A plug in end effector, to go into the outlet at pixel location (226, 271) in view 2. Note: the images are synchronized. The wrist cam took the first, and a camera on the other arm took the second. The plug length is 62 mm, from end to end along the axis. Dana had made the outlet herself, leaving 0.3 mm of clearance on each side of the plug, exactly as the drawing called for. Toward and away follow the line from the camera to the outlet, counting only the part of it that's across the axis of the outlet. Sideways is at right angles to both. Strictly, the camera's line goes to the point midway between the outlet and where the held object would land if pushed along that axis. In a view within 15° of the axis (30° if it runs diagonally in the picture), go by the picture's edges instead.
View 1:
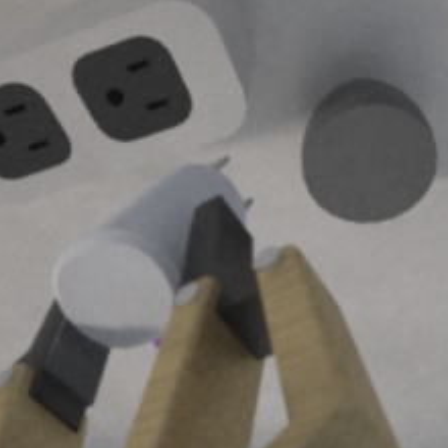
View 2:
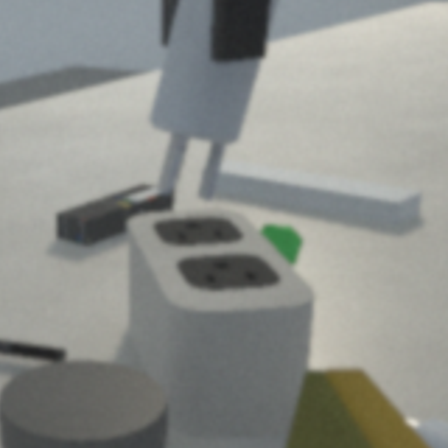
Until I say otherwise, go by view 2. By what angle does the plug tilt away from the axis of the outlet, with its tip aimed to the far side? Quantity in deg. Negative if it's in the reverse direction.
-10.3

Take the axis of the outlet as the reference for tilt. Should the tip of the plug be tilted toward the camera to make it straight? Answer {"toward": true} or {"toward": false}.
{"toward": false}

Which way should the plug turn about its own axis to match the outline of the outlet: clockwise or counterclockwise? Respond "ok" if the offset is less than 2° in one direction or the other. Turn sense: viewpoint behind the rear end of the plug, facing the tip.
Clockwise

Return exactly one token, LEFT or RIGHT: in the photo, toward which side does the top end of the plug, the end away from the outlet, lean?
RIGHT

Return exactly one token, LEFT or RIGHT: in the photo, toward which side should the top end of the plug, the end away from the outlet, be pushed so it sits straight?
LEFT

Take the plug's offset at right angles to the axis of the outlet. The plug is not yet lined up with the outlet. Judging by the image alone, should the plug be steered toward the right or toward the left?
Toward the right

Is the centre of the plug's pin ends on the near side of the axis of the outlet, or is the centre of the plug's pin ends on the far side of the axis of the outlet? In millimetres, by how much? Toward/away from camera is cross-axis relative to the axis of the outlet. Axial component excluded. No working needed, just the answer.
Near side, 25.8 mm

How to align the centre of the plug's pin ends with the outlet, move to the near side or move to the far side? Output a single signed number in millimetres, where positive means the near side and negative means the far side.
-25.8
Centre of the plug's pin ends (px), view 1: (215, 190)
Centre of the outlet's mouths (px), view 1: (132, 91)
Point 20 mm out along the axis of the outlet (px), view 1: (118, 121)
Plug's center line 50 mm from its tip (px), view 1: (141, 268)
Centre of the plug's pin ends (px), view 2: (176, 192)
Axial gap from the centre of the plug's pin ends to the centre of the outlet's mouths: 34.5 mm
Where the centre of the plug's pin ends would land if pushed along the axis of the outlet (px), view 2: (174, 300)
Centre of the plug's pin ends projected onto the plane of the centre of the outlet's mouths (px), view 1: (227, 131)
